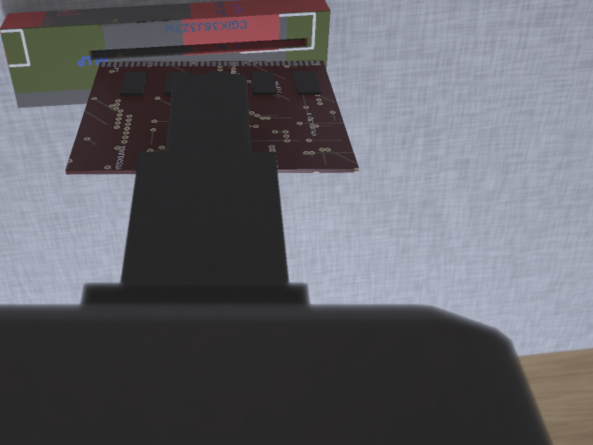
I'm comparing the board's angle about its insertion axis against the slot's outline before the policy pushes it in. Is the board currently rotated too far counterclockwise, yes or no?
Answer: No.
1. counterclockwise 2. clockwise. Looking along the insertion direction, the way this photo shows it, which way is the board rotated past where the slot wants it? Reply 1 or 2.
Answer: 2
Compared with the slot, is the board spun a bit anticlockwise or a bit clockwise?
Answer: clockwise
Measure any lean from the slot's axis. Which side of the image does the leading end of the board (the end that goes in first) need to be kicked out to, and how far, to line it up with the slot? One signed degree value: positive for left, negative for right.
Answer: 3°
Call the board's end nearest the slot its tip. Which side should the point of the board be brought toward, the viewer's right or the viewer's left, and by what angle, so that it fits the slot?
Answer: The viewer's left, 3°
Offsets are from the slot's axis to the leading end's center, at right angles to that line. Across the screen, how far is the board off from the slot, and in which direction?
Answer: 4 mm to the right
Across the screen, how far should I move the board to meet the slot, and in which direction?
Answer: 4 mm to the left
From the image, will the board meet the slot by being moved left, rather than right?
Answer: Yes
